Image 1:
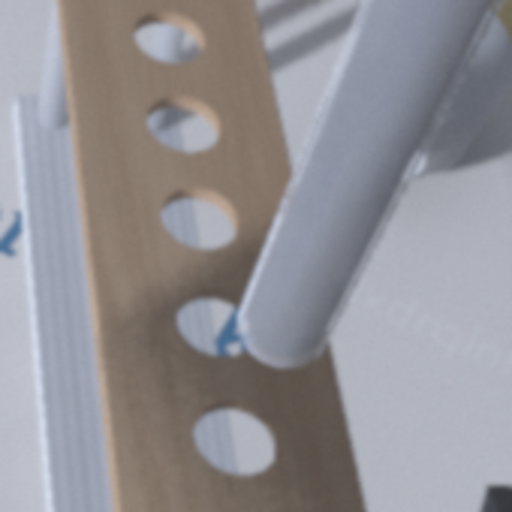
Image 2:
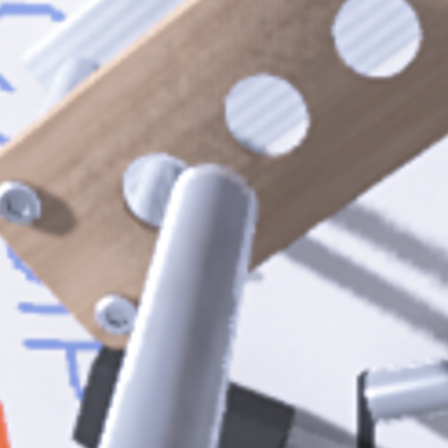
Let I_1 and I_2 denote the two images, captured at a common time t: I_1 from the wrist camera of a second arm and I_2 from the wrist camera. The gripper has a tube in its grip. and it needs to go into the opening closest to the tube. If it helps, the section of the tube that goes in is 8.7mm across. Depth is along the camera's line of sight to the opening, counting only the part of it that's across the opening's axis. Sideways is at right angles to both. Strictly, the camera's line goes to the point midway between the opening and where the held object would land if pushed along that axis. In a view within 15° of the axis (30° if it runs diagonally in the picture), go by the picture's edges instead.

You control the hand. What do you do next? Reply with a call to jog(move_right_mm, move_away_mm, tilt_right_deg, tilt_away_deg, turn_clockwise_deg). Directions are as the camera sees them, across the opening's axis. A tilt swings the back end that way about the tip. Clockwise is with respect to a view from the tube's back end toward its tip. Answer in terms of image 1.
jog(0.4, 3.5, 0, 0, 0)
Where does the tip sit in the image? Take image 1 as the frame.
(280, 333)
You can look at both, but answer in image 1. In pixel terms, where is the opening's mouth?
(237, 436)
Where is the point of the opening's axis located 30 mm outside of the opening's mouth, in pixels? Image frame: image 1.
(314, 268)
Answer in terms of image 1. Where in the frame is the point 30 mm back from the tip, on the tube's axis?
(388, 95)
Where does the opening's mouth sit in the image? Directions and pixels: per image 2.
(265, 119)
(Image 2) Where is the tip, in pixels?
(215, 202)
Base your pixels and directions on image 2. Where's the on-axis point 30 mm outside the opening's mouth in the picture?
(245, 227)
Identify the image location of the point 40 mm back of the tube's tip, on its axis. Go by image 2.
(171, 398)
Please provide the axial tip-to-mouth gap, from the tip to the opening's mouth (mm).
24 mm
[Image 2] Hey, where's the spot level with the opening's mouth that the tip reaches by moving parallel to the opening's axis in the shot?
(235, 118)
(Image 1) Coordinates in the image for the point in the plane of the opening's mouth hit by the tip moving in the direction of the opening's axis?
(223, 459)
